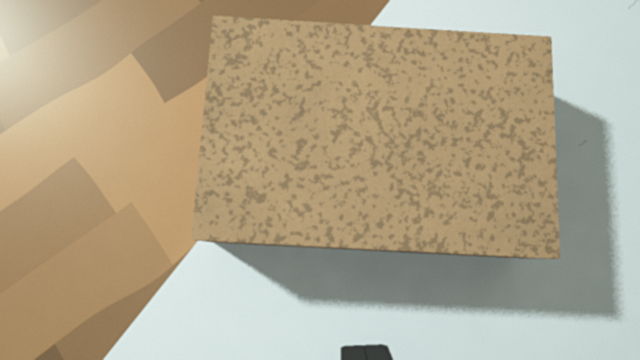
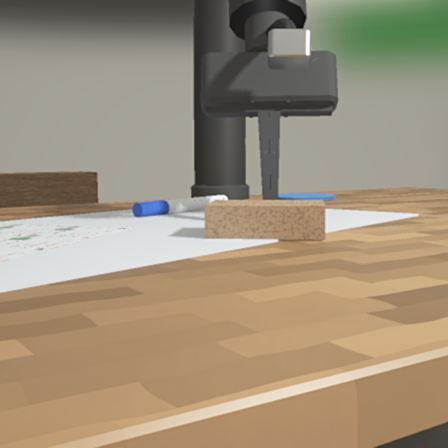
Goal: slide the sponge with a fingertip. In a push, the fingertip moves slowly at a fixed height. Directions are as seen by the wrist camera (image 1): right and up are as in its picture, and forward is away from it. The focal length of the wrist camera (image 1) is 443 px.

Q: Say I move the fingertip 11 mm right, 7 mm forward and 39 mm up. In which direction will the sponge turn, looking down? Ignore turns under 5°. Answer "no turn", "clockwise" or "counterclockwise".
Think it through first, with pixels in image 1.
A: The push goes from (363, 350) to (399, 210).
In image 1, it goes mostly up.
The center of mass is at (373, 145).
The push's line passes right of the center of mass.
Pushing up, right of the center of mass, turns it counterclockwise.
Answer: counterclockwise

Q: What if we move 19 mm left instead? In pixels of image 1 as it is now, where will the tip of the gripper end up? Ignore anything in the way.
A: (296, 350)
